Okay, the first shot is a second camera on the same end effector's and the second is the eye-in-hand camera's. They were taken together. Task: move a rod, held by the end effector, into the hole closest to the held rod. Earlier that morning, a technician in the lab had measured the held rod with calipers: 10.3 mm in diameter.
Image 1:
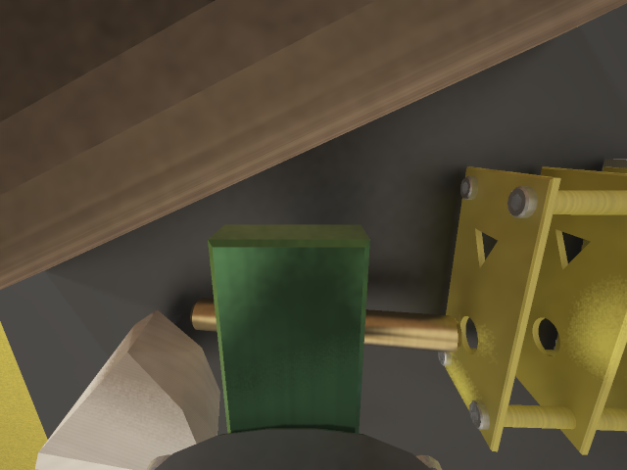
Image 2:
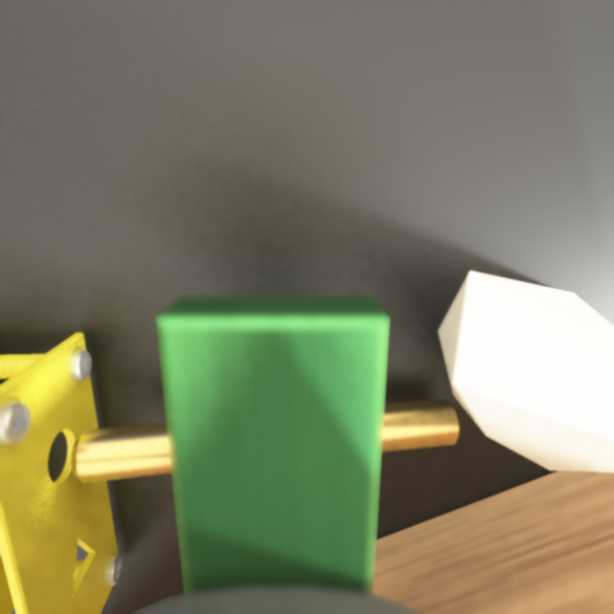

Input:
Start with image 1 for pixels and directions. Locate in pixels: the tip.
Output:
(457, 334)
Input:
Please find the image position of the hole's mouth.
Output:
(468, 335)
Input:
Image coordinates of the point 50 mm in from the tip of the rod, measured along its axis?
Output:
(288, 320)
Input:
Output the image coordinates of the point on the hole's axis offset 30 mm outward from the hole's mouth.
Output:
(363, 332)
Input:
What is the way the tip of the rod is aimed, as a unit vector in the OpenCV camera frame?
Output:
[0.99, 0.04, -0.15]
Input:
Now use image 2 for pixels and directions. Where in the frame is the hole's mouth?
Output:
(62, 456)
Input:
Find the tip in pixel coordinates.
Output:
(78, 456)
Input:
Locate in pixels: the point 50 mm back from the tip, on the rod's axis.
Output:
(321, 433)
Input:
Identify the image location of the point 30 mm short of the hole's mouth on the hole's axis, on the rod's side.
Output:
(212, 452)
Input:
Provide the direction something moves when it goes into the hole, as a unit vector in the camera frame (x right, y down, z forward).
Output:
[-1.00, 0.01, -0.04]
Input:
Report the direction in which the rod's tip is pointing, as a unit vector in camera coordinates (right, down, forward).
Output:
[-0.99, 0.05, -0.14]
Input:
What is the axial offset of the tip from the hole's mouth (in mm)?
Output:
3 mm
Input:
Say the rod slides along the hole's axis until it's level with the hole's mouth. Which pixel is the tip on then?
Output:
(62, 456)
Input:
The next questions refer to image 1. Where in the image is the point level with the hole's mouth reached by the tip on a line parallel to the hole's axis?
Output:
(468, 334)
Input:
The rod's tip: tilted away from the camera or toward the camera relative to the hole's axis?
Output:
toward
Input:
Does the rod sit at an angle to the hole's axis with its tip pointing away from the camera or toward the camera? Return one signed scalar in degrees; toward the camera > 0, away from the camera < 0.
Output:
6
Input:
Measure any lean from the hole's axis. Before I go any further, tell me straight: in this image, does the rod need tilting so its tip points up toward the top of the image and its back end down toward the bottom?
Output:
Yes
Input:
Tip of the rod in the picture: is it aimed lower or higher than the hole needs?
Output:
lower
